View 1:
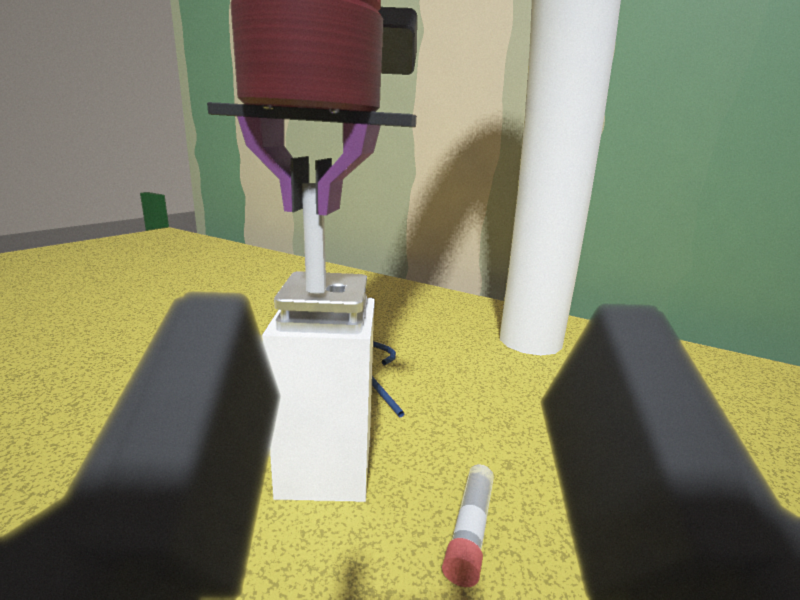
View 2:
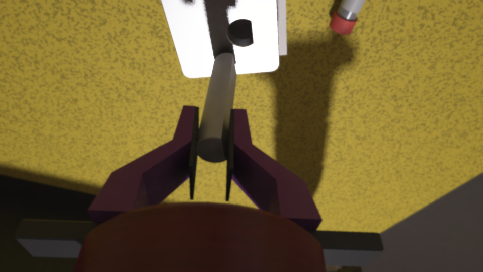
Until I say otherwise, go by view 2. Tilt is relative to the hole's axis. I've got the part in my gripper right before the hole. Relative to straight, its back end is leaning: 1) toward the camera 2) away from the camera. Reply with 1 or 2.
1
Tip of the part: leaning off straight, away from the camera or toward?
Away
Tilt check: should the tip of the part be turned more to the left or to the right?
left
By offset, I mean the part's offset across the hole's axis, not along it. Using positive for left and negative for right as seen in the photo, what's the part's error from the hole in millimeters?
+7 mm
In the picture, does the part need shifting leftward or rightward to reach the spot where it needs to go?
It needs shifting rightward.
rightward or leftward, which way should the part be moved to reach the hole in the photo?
rightward
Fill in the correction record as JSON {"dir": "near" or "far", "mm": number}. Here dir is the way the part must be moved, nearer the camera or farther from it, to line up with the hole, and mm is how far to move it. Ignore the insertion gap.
{"dir": "near", "mm": 16}
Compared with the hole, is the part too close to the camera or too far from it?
Too far
